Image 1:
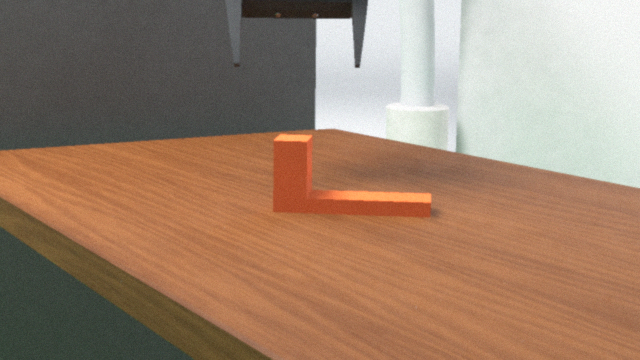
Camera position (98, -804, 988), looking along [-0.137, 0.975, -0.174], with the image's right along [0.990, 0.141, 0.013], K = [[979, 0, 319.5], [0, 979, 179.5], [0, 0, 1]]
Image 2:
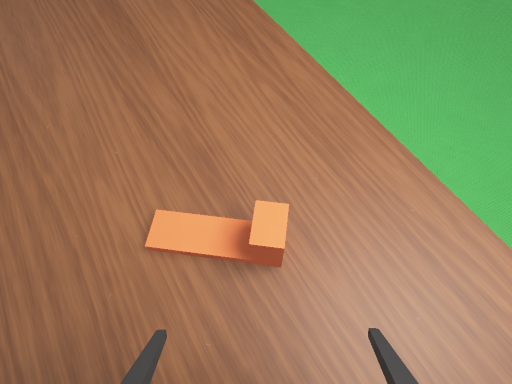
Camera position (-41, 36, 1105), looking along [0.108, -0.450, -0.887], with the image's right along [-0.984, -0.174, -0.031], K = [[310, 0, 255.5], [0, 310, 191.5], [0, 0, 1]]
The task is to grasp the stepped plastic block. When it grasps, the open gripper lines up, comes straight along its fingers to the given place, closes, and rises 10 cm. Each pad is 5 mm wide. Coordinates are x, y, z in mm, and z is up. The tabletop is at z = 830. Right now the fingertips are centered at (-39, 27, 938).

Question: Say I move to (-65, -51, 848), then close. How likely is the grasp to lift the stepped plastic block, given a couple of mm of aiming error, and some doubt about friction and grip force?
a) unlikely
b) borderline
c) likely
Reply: b

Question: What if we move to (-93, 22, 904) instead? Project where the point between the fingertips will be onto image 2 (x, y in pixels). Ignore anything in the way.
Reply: (360, 343)

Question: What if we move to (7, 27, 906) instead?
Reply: (190, 321)

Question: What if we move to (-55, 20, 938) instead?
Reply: (301, 321)

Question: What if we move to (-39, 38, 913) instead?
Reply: (263, 355)
